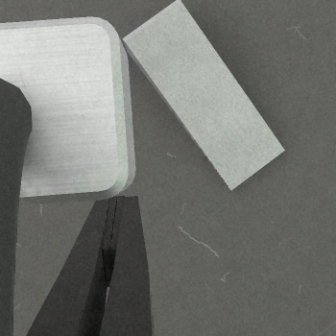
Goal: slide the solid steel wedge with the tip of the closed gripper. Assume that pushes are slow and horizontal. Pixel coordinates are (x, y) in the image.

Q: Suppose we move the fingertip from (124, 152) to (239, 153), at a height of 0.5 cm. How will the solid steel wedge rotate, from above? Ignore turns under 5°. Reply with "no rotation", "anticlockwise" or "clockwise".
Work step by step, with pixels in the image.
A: In the image, it goes mostly right.
The center of mass is at (191, 78).
The push's line passes below the center of mass.
Pushing right, below the center of mass, turns it counterclockwise.
Answer: anticlockwise
